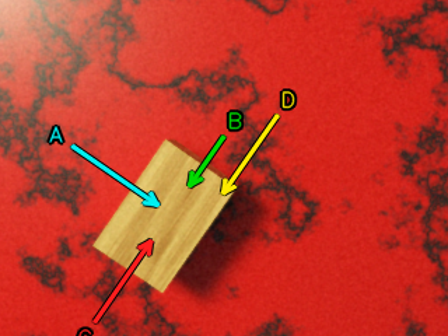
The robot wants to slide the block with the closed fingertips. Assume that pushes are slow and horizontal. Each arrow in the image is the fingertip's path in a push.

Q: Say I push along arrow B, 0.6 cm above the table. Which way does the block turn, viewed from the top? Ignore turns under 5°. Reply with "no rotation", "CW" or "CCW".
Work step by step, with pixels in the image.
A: The push goes from (223, 137) to (190, 185).
In the image, it goes mostly down.
The center of mass is at (168, 213).
The push's line passes through the center of mass.
Pushing down, through the center of mass, slides it with almost no turn.
Answer: no rotation
